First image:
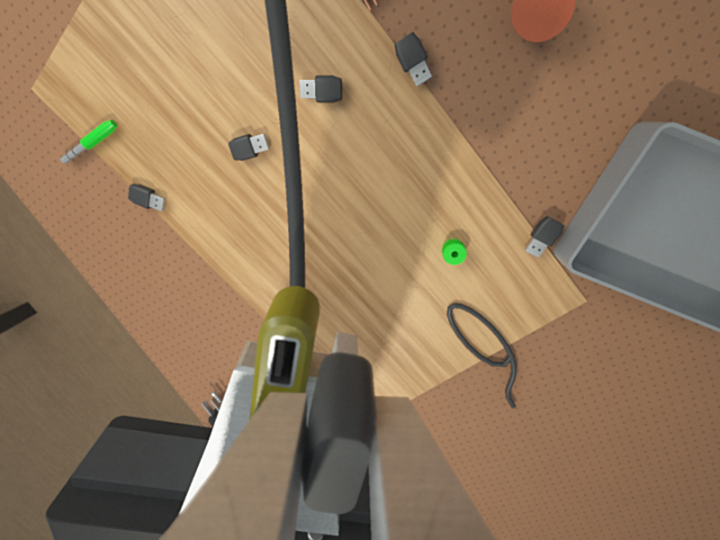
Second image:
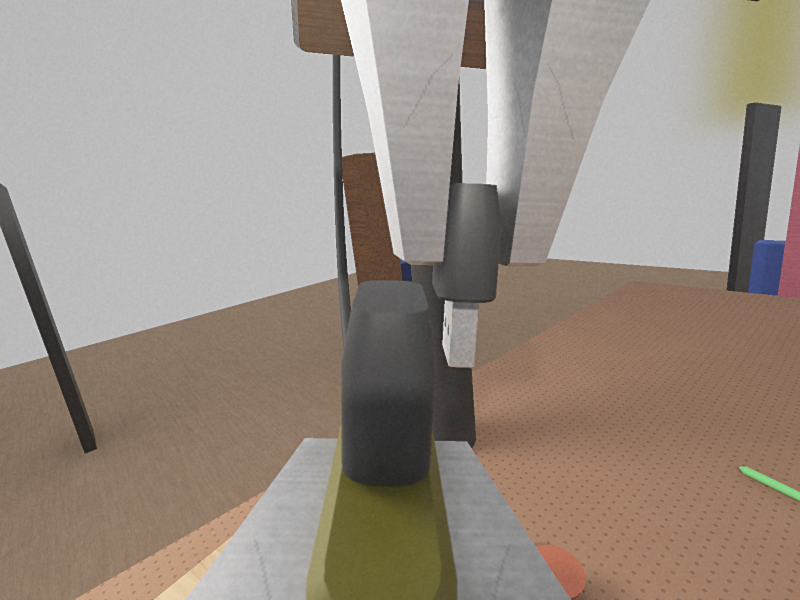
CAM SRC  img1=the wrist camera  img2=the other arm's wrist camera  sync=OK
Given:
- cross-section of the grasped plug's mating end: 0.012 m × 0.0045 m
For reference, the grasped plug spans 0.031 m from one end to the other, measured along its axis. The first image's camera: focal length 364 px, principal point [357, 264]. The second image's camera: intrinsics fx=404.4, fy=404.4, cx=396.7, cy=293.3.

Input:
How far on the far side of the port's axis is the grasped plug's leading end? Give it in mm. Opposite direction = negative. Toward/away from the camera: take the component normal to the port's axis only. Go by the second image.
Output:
5.8
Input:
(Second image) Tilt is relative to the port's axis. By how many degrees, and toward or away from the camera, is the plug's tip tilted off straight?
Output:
3 degrees, toward the camera.
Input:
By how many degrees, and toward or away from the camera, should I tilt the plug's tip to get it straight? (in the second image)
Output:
3 degrees, away from the camera.
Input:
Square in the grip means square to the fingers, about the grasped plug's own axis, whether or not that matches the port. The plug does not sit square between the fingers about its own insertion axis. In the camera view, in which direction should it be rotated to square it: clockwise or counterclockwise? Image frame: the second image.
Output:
Counterclockwise
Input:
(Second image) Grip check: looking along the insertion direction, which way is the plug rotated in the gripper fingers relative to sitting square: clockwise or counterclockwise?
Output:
Clockwise
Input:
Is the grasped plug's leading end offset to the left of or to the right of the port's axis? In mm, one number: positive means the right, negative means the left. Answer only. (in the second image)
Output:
12.2
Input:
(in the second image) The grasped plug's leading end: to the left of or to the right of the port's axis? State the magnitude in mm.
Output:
12.2 mm right
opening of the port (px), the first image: [282, 362]
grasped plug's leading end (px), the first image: [341, 356]
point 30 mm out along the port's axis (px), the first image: [245, 489]
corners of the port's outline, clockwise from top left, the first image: [274, 338], [296, 341], [290, 385], [269, 382]
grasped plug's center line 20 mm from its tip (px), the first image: [338, 422]
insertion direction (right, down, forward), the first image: [0.00, -0.39, 0.92]
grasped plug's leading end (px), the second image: [457, 356]
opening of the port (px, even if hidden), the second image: [388, 367]
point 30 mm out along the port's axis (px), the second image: [393, 190]
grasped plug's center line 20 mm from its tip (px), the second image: [464, 248]
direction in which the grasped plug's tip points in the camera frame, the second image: [-0.03, 0.98, 0.19]
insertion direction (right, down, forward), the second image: [-0.03, 0.97, 0.25]
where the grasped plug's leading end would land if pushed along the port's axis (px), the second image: [457, 358]
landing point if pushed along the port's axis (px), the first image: [341, 354]
